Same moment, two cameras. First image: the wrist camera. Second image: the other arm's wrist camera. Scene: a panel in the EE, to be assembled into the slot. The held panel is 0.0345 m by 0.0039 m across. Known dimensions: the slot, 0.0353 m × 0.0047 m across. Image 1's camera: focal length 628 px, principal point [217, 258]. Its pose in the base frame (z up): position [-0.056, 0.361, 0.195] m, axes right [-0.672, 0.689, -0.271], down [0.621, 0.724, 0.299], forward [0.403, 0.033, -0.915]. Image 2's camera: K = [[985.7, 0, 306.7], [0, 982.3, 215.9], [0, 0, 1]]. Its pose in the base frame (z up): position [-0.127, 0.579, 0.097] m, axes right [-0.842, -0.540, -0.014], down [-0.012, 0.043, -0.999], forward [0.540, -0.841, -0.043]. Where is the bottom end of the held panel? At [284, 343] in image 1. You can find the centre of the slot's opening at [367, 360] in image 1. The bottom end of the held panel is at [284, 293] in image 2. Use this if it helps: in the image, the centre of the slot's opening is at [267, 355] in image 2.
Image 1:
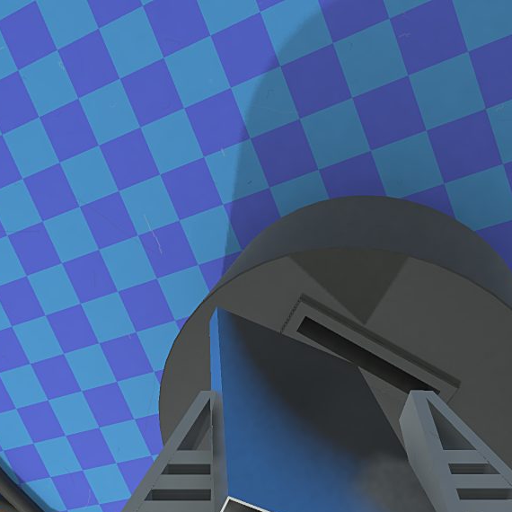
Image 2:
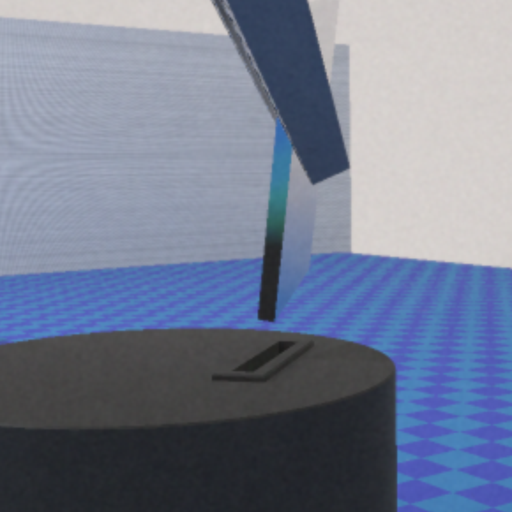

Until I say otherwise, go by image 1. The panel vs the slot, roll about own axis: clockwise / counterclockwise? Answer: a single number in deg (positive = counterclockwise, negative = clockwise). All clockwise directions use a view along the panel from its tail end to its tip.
2
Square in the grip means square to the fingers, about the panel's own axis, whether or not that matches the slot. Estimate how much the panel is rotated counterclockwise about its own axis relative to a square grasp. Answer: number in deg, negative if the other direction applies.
-23
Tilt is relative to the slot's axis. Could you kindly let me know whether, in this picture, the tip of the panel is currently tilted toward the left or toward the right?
The tip is tilted toward the left.
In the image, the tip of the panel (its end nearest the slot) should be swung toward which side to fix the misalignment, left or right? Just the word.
right
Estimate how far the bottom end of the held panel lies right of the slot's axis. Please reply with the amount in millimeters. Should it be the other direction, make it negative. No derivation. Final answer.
-19.0
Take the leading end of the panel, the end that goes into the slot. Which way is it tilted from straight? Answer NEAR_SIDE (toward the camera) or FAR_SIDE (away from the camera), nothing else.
FAR_SIDE
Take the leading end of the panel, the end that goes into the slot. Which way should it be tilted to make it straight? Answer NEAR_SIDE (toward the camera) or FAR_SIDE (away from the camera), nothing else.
NEAR_SIDE
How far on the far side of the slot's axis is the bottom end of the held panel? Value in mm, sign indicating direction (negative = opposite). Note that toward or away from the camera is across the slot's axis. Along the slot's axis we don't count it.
-4.2
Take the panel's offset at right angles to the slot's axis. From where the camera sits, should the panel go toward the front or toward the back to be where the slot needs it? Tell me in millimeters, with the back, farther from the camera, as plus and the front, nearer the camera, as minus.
+4.2 mm
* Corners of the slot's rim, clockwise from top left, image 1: [305, 315], [440, 391], [429, 406], [296, 331]
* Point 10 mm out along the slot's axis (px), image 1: [364, 381]
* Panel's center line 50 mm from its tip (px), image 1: [326, 475]
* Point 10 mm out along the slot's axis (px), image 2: [266, 309]
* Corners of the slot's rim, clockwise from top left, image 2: [231, 371], [278, 341], [298, 341], [253, 371]
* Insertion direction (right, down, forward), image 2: [0.01, 1.00, 0.04]
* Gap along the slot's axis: 11.1 mm
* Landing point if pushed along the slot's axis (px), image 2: [285, 340]
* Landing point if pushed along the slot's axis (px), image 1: [292, 323]
